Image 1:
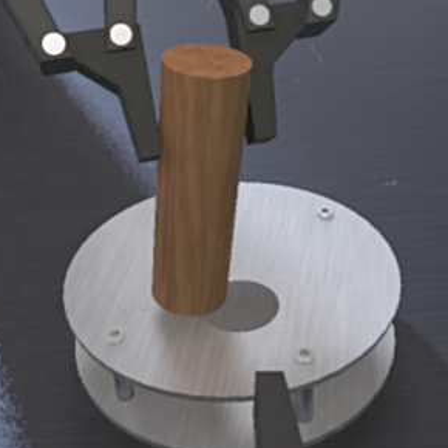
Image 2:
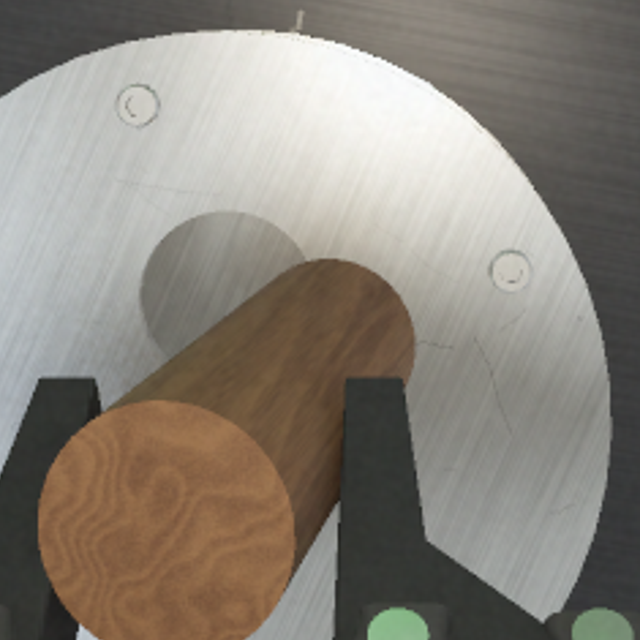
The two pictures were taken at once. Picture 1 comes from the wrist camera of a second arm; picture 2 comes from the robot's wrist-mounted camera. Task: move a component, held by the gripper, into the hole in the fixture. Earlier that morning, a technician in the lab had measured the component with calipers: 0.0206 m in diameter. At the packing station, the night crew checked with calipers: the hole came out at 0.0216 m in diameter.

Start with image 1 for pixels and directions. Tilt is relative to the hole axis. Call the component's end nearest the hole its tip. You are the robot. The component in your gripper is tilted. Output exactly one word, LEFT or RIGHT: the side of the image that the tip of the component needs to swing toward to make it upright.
RIGHT

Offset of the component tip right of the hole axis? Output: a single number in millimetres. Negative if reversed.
-13

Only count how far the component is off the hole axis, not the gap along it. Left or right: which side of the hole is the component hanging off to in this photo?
left

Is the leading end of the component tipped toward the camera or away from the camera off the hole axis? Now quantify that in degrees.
Toward, 1.8°

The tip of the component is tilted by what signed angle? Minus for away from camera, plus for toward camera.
+1.8°

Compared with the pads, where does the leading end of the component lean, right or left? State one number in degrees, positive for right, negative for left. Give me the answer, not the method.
-7.9

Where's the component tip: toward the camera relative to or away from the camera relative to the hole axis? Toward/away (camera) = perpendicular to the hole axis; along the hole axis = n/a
Away

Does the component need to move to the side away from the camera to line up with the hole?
No

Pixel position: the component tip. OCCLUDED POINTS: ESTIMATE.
[189, 291]

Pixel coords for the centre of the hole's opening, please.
[239, 305]

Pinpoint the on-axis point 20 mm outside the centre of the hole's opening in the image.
[236, 246]

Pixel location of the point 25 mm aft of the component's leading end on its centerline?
[195, 214]

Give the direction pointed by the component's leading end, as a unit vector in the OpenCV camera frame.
[-0.07, 0.84, 0.54]

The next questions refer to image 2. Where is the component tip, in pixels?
[330, 344]

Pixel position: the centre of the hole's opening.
[227, 299]

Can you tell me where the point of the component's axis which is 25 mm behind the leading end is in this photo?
[283, 397]

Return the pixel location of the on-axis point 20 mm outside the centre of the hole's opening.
[204, 332]

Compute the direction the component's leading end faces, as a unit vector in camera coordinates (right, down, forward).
[0.14, -0.04, 0.99]

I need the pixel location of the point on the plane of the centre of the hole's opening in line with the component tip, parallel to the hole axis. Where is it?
[332, 337]

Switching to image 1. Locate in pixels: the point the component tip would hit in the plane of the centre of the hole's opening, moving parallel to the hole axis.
[190, 302]

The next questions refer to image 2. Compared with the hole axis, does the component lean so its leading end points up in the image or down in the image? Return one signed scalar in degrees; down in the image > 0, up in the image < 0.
-0.4

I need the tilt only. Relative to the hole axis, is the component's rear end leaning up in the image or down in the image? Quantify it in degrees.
Down, 0.4°

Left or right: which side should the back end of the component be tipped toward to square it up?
Right

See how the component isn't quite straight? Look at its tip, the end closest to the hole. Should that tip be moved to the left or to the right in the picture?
Left
